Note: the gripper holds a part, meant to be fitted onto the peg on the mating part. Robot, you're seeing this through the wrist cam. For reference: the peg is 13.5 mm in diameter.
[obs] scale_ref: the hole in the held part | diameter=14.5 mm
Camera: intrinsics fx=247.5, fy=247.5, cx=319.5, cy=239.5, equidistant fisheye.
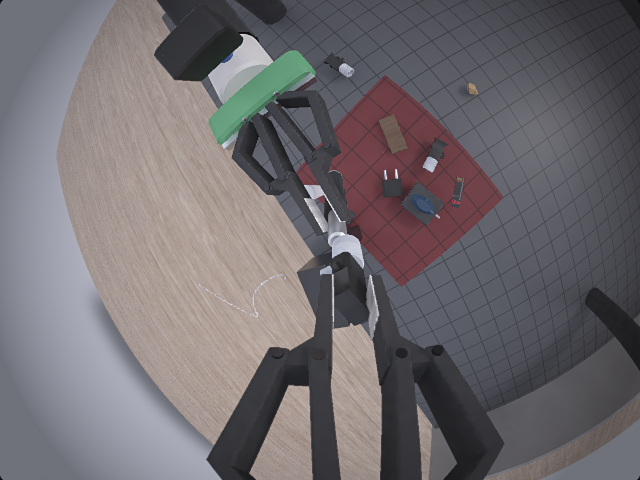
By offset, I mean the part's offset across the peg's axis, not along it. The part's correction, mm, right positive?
-5.1 mm
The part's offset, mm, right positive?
5.1 mm
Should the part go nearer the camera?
Yes
